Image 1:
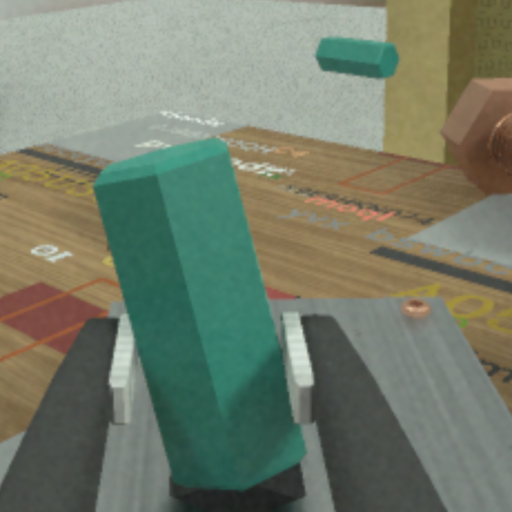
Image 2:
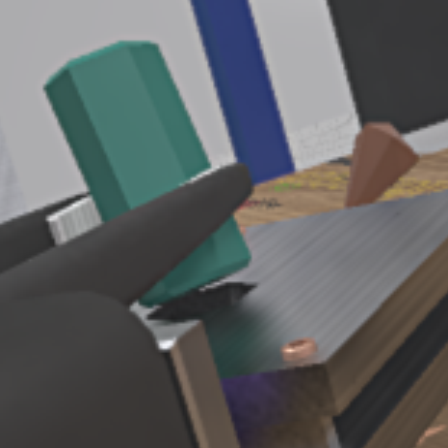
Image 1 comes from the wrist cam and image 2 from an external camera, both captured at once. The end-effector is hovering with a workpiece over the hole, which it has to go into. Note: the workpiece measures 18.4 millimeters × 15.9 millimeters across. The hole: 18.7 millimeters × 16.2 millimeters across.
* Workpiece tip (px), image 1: (241, 459)
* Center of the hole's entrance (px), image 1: (235, 472)
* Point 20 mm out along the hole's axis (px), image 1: (232, 323)
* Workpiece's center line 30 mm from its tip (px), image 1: (177, 222)
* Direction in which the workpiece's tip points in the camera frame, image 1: [0.26, 0.96, 0.07]
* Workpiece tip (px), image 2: (199, 287)
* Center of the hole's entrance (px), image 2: (201, 300)
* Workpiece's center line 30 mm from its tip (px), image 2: (120, 109)
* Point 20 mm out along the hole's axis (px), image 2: (165, 177)
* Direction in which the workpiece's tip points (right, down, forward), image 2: [0.40, 0.91, 0.01]
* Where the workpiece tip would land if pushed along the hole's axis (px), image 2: (203, 302)
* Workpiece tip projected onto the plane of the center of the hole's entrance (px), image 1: (241, 476)
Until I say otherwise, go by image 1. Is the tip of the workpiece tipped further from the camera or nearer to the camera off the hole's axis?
Nearer
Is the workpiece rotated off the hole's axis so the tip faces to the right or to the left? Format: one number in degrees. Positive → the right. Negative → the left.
+13.5
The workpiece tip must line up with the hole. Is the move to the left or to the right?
Left
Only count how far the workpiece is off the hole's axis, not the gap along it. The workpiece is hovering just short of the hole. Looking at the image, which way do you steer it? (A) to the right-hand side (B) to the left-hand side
B
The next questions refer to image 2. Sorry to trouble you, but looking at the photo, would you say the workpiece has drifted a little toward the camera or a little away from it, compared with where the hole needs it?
toward
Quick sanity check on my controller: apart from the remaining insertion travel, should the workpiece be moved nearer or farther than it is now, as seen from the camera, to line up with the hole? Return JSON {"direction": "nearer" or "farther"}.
{"direction": "farther"}
